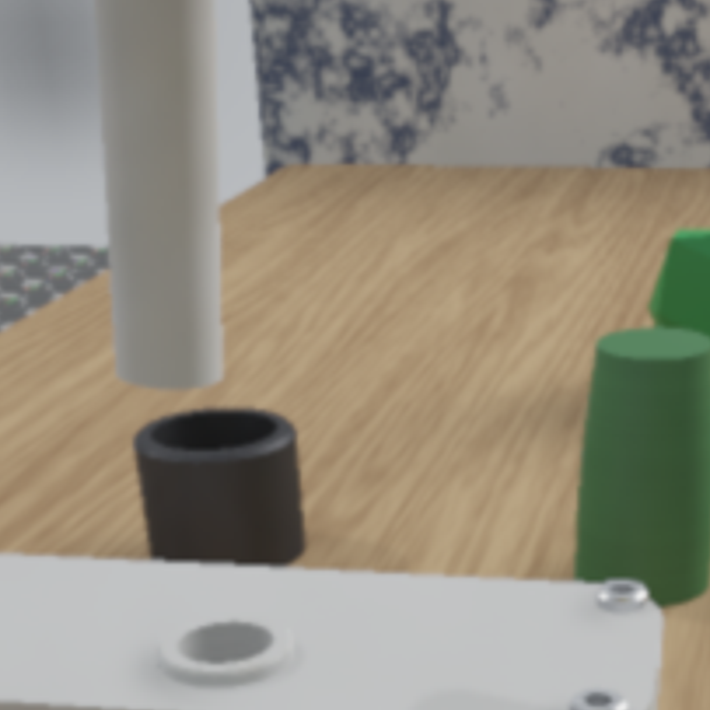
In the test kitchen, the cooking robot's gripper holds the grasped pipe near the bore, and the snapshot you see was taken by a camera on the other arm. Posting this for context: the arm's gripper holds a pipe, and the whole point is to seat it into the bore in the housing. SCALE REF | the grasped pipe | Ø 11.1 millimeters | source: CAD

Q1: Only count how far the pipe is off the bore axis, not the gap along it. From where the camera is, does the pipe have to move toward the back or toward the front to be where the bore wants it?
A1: front
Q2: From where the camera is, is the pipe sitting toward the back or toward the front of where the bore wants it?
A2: back
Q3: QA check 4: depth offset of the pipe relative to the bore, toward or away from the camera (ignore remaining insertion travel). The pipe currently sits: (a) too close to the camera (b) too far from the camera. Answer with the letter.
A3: b
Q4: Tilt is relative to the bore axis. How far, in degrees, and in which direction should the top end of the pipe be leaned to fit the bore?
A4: 6° to the left
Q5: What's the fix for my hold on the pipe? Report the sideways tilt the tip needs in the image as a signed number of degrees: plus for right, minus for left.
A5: 6°
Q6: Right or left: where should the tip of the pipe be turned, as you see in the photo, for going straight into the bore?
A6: right
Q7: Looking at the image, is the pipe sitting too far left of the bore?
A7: Yes
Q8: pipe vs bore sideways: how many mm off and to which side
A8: 2 mm, left
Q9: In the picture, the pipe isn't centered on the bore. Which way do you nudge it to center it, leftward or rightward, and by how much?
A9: Rightward, 2 mm
